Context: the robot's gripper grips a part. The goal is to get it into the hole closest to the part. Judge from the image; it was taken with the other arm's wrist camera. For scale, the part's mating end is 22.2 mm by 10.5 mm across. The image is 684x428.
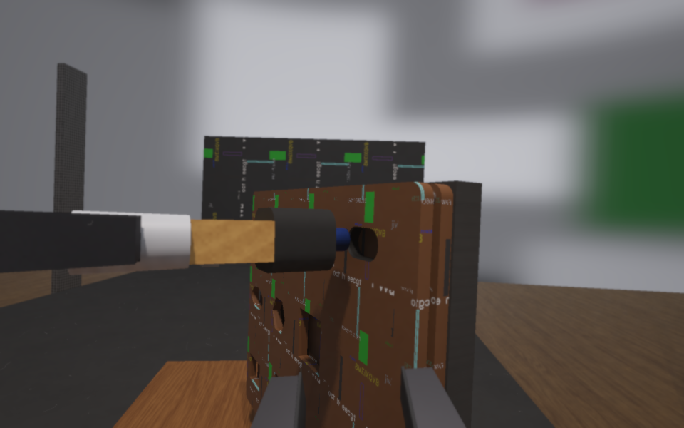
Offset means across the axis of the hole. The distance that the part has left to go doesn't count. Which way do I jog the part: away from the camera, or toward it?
toward

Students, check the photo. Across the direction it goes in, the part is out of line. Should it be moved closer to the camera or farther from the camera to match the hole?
Closer

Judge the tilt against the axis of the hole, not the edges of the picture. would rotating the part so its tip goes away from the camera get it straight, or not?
yes

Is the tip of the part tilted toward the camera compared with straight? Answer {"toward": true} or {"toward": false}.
{"toward": true}

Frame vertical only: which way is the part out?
Toward the top
